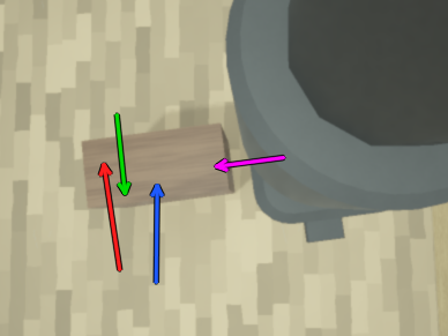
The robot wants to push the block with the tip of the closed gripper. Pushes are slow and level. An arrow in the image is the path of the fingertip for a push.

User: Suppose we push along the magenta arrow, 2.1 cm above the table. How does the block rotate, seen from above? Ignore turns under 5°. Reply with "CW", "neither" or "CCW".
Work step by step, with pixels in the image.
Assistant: The push goes from (283, 157) to (216, 166).
In the image, it goes mostly left.
The center of mass is at (168, 170).
The push's line passes through the center of mass.
Pushing left, through the center of mass, slides it with almost no turn.
Answer: neither
